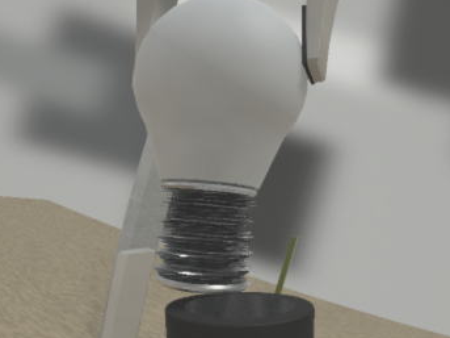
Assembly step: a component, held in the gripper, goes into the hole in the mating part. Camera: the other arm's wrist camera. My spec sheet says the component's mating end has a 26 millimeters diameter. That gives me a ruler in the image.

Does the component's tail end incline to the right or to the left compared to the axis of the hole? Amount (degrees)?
right, 5°
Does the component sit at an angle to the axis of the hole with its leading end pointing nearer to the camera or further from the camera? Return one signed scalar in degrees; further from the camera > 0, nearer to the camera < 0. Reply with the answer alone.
1
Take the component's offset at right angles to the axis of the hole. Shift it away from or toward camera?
Toward
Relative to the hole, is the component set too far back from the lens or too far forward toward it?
Too far back from the lens, 5 mm.
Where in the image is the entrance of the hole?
(239, 304)
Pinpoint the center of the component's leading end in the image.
(202, 284)
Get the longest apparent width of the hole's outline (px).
108 px
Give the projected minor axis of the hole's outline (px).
24 px
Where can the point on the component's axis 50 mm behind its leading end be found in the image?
(218, 97)
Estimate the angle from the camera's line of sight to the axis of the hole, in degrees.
77°
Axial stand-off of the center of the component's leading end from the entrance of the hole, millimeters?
5 mm
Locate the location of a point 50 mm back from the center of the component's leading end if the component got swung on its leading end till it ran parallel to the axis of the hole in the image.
(203, 98)
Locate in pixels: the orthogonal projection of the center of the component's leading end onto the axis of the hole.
(239, 286)
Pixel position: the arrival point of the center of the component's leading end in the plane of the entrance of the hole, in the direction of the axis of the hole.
(202, 301)
